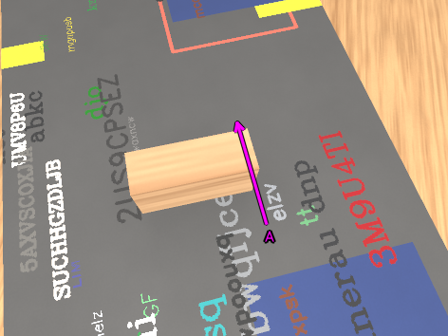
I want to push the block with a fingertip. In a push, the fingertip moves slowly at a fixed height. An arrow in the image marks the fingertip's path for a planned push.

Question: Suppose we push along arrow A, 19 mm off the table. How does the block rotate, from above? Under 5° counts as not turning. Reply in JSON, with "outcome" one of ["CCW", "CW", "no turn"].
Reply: {"outcome": "CCW"}
